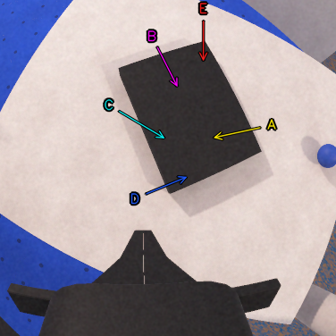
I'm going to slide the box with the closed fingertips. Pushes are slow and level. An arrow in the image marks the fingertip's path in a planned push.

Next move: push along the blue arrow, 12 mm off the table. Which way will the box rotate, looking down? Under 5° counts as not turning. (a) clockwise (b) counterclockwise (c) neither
b
